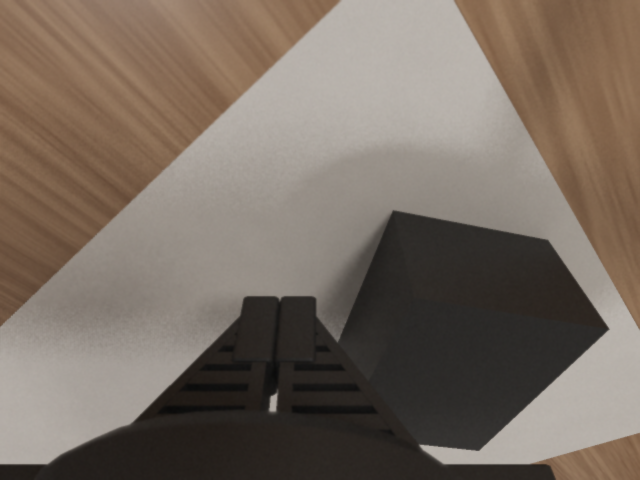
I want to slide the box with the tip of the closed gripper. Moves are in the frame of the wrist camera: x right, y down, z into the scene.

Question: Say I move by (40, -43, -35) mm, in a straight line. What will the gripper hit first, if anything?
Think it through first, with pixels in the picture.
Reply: Path of the gripper's tip: (281, 314) to (456, 141)
Height above the table: 34 mm to 34 mm
Nothing is in the way.
Answer: Nothing
